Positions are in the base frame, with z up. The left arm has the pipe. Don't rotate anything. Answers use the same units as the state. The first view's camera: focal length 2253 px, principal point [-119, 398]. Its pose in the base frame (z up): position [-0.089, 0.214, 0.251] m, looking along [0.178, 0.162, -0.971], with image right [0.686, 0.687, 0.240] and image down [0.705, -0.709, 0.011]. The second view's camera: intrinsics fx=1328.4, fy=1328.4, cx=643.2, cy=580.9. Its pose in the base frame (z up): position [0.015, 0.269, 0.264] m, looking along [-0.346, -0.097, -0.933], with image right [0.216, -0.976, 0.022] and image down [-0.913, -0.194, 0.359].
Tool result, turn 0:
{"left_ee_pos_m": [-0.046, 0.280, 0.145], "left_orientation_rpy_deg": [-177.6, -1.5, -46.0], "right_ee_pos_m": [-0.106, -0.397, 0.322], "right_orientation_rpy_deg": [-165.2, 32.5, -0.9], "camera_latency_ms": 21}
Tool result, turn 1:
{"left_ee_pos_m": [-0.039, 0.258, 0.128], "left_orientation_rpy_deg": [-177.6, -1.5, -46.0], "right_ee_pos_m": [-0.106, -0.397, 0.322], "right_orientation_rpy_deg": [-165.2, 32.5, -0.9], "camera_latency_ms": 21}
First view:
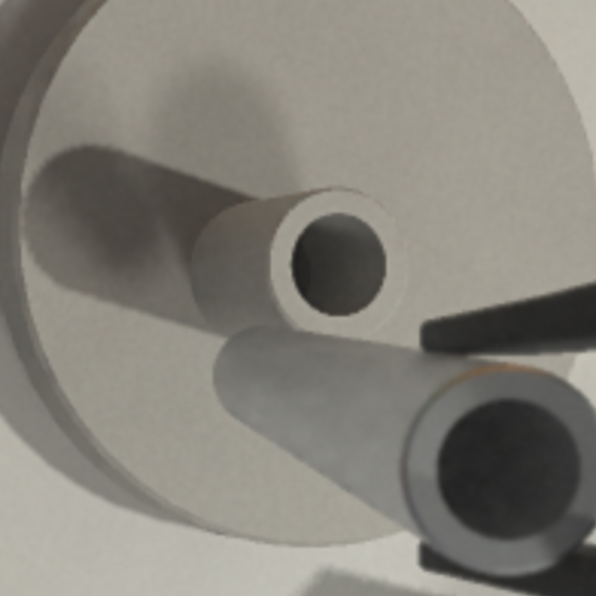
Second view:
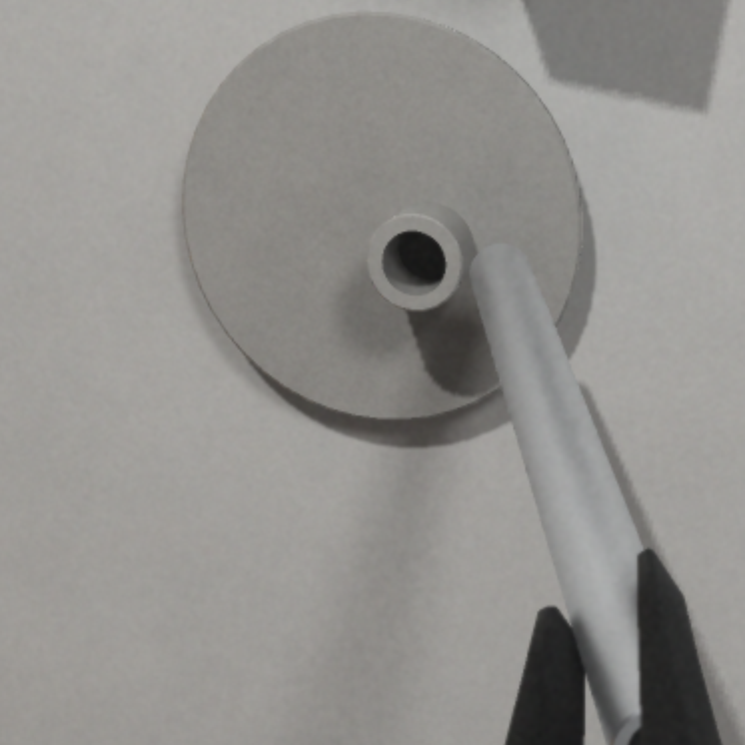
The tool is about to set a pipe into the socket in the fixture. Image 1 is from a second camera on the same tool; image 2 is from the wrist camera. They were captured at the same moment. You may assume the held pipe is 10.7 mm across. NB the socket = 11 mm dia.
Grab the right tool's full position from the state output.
[-0.106, -0.397, 0.322]
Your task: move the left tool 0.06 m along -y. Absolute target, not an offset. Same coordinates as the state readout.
[-0.039, 0.198, 0.128]
